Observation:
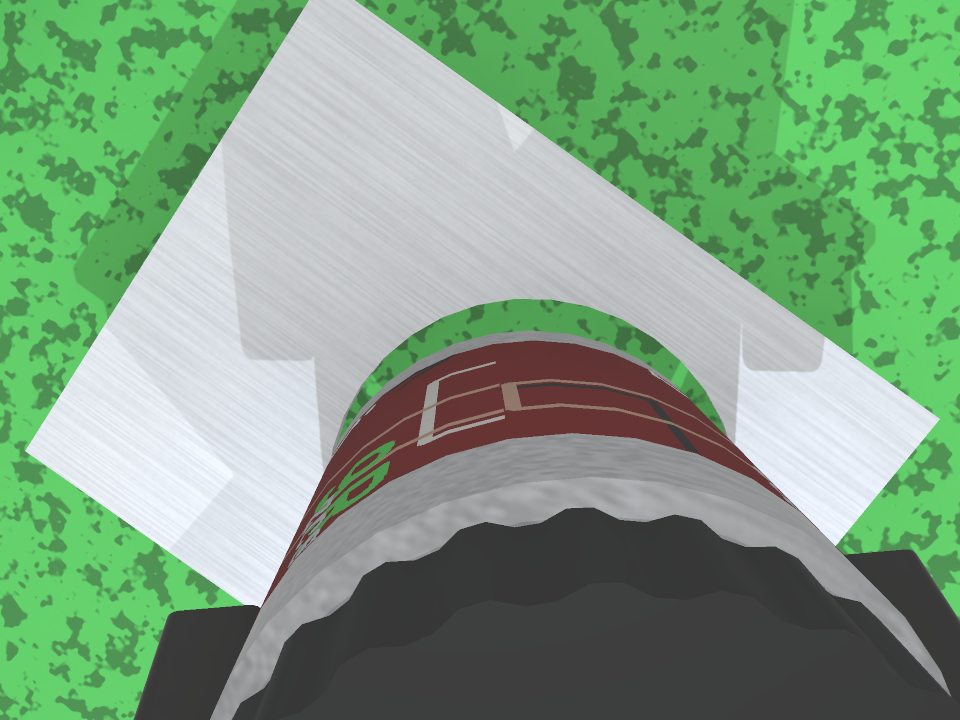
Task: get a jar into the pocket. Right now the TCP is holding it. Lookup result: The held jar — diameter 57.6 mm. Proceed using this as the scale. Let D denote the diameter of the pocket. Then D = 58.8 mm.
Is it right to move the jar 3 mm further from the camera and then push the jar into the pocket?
Not yet. That move goes the wrong way. Tilt the jar's tail end 6° to the left, pivoting on its leading end. Move the jar 3 mm nearer to the camera. Then guide it straight in.
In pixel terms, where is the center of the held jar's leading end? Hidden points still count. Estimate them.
x=527, y=535
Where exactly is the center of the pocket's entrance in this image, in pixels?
x=529, y=504
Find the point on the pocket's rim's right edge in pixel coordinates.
x=737, y=530
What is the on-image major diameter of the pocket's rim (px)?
412 px
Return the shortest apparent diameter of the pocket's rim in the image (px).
395 px
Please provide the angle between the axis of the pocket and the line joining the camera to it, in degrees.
17°
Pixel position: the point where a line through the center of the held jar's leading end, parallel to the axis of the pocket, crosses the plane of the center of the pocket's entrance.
x=528, y=522
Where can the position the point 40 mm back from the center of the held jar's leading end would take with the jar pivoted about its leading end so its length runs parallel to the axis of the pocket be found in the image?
x=511, y=668
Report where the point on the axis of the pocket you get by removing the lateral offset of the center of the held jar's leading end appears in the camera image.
x=528, y=516
